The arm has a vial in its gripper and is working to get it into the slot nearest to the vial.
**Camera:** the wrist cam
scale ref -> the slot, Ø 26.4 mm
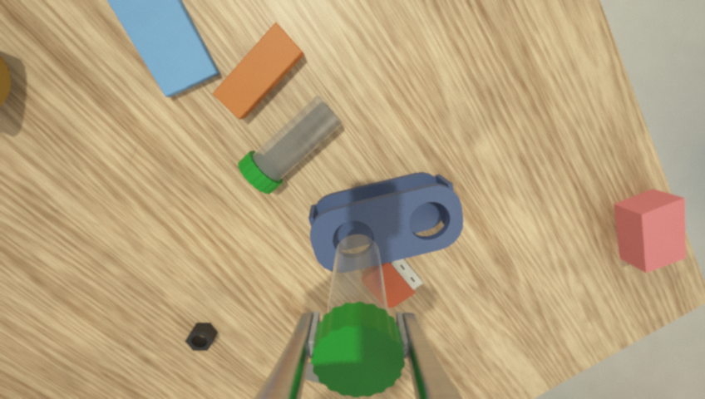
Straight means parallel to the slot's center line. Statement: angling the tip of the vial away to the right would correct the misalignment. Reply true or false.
false
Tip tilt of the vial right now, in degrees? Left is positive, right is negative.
-4°
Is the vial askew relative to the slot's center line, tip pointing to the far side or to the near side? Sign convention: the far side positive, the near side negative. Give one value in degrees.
1
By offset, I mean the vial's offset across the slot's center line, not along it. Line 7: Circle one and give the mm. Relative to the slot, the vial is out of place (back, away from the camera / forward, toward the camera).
Forward, toward the camera, 9 mm
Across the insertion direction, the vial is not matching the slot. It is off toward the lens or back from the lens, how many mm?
Toward the lens, 9 mm.
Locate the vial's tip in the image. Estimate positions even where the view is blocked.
[357, 253]
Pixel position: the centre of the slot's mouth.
[353, 239]
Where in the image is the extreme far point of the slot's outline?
[356, 257]
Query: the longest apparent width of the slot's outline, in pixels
41 px
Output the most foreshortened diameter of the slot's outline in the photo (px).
37 px
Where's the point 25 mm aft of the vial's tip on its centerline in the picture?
[357, 281]
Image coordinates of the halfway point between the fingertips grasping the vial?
[357, 318]
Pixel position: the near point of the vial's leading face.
[354, 235]
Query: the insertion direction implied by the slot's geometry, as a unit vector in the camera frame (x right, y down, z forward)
[-0.07, -0.31, 0.95]
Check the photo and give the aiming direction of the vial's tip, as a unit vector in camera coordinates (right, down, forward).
[0.01, -0.30, 0.95]
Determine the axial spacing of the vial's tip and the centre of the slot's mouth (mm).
32 mm
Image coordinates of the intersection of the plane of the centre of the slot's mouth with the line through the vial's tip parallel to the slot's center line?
[353, 227]
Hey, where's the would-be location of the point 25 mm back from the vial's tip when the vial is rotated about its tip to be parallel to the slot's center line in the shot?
[362, 282]
